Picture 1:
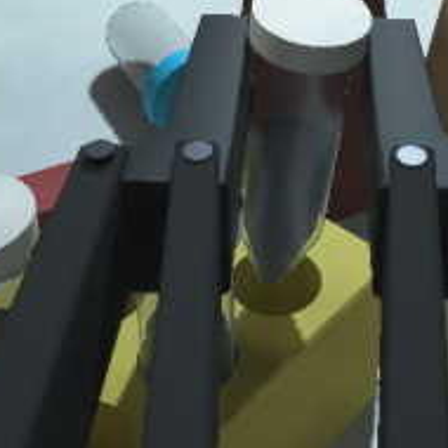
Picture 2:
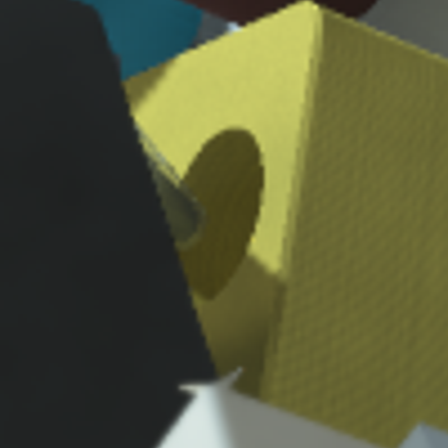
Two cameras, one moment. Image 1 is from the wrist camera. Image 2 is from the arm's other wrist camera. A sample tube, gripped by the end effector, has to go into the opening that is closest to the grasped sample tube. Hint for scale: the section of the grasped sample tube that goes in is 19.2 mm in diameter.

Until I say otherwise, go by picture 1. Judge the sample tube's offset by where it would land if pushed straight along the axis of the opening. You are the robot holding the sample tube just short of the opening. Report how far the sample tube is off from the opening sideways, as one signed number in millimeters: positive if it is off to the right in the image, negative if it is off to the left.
-1.4 mm
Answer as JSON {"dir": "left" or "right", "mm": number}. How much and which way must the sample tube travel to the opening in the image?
{"dir": "right", "mm": 1.4}
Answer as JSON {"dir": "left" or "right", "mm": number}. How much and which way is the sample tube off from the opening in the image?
{"dir": "left", "mm": 1.4}
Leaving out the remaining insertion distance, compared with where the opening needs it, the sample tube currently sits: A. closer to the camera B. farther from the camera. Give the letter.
A
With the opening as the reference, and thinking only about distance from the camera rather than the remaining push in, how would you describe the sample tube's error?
Closer to the camera than the target
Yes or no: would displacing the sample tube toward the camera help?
No
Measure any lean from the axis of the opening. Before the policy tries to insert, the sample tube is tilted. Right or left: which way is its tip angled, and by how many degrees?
Left, 6 degrees
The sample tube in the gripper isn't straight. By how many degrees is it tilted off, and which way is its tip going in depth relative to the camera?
3°, tip away from the camera
